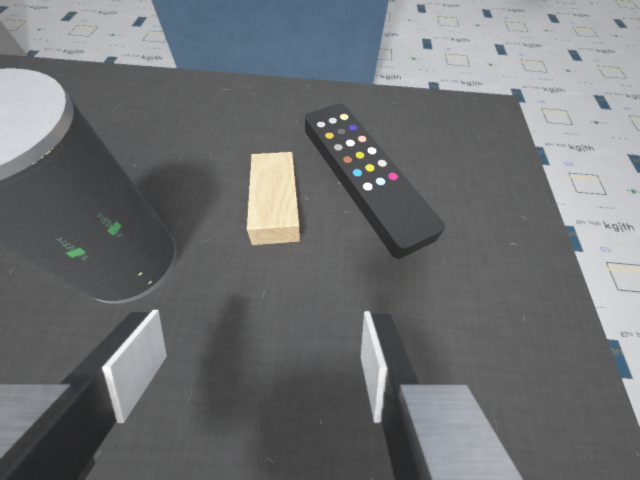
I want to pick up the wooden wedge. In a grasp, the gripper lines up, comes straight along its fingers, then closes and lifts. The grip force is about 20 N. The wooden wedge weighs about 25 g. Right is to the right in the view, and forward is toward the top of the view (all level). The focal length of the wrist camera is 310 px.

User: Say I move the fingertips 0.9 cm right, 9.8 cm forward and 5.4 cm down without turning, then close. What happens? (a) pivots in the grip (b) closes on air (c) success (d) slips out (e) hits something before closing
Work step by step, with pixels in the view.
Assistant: Open fingertips: (240, 215) and (355, 217)
Their height above the table: 1.8 cm
Way in: clear.
The fingers overlap it by 1.3 cm from their tips.
Width at the pads: 3.8 cm
Once gripped, the pads press on it about 10° from head-on.
Weight: about 25 g
Center of mass: (273, 201)
The pads can hold that.
Answer: c

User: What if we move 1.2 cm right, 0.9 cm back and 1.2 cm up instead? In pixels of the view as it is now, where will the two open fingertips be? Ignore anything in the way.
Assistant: (175, 351) and (399, 352)

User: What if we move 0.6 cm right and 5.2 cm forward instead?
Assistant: (201, 228) and (367, 230)
